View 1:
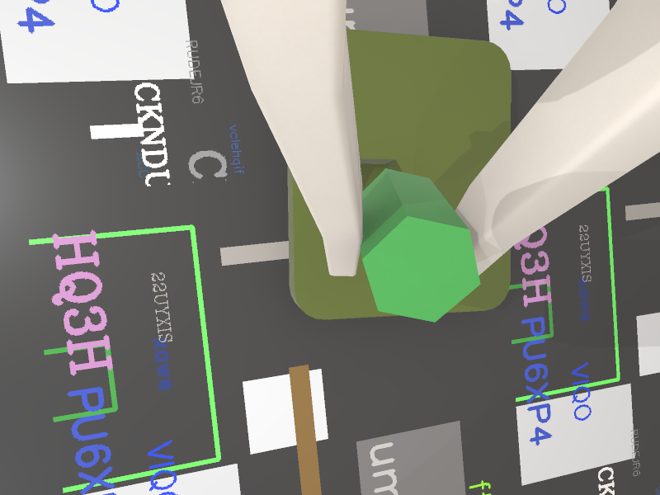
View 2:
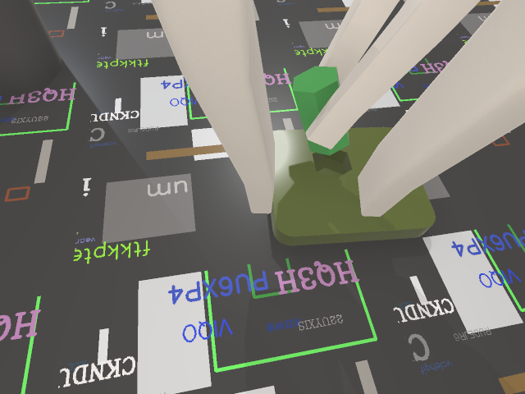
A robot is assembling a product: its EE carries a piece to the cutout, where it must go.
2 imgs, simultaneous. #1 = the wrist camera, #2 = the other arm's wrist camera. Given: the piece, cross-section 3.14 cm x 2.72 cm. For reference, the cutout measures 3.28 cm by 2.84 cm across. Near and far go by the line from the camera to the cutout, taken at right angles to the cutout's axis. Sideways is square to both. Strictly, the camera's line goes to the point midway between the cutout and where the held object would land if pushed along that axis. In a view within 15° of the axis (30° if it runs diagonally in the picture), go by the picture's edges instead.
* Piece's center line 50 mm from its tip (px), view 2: (314, 79)
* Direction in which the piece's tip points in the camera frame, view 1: [0.01, -0.39, 0.92]
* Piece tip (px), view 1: (396, 209)
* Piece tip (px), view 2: (329, 140)
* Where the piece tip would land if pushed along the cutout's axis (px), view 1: (376, 212)
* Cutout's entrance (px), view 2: (331, 161)
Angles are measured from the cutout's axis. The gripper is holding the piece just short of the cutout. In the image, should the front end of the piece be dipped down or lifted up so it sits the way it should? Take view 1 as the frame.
down
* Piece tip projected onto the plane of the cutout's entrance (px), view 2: (322, 161)
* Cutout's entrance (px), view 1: (377, 193)
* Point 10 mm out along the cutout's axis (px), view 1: (385, 191)
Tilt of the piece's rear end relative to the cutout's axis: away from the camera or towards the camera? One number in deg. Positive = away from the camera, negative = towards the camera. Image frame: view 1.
-17
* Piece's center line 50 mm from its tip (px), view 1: (421, 271)
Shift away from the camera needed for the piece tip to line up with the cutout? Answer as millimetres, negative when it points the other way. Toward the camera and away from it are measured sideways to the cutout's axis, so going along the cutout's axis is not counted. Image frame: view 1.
1.8
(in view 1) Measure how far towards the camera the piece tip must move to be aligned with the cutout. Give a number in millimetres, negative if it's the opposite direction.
-1.8
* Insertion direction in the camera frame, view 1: [-0.21, -0.04, 0.98]
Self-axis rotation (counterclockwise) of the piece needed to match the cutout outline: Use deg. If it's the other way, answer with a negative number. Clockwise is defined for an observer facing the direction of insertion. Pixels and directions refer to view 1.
11
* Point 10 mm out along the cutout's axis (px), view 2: (335, 153)
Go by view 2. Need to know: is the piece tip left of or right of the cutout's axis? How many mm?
Left, 7.0 mm
